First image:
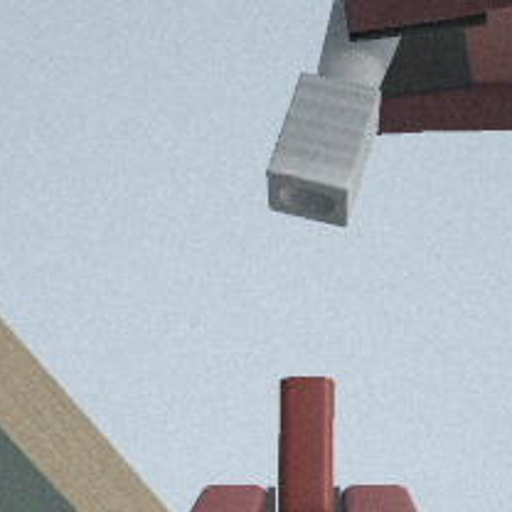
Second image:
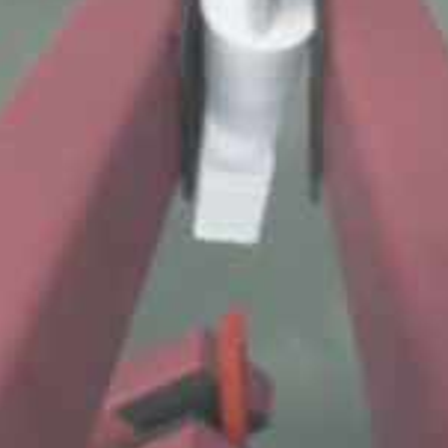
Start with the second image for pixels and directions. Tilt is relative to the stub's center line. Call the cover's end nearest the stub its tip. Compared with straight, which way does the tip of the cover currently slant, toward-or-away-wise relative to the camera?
Away from the camera
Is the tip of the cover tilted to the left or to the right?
The tip is tilted to the left.
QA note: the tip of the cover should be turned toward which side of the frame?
Right
